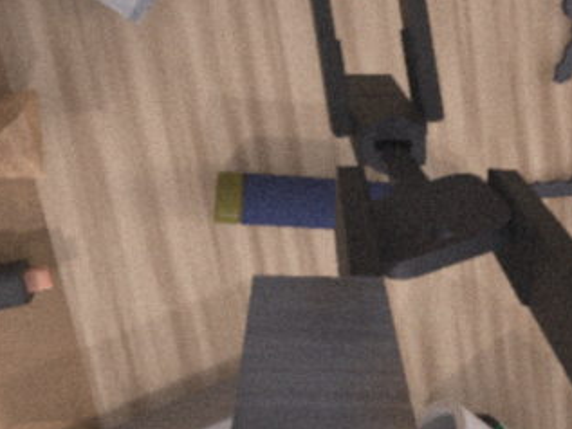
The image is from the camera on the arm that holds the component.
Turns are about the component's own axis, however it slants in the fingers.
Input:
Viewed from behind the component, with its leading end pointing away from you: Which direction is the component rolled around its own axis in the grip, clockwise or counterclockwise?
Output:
Counterclockwise
